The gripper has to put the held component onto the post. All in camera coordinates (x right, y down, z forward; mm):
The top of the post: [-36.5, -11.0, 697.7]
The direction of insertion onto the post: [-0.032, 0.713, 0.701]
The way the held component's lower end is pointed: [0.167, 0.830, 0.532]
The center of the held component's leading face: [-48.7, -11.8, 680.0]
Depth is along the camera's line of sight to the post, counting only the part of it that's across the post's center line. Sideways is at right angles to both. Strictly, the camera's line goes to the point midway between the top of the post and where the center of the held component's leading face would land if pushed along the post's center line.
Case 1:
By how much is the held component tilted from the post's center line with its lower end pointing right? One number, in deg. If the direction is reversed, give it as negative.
11
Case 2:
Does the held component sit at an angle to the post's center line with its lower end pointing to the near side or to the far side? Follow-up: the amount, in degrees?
Near side, 13°
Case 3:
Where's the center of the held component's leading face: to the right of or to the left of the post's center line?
Left
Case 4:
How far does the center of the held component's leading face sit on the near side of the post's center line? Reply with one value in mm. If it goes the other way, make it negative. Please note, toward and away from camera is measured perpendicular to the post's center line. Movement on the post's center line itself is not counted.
11.4
